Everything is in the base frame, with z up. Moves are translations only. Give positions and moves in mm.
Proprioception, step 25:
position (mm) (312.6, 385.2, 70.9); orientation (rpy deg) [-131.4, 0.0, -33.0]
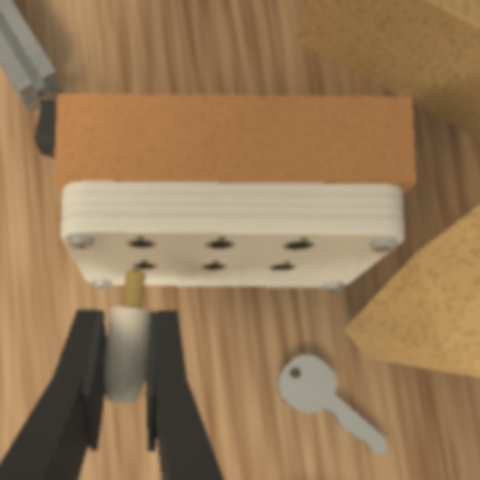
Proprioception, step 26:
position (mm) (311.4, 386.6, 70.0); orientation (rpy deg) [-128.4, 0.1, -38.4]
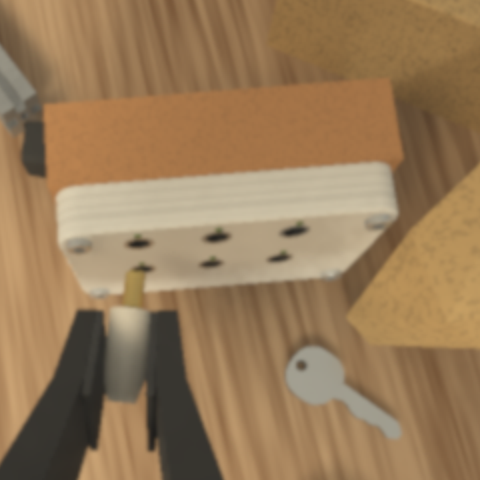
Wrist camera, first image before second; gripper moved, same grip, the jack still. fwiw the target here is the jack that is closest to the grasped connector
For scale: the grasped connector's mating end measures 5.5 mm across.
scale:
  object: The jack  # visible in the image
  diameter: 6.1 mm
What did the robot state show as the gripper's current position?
(311.4, 386.6, 70.0)
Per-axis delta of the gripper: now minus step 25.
(-1.2, 1.4, -0.9)
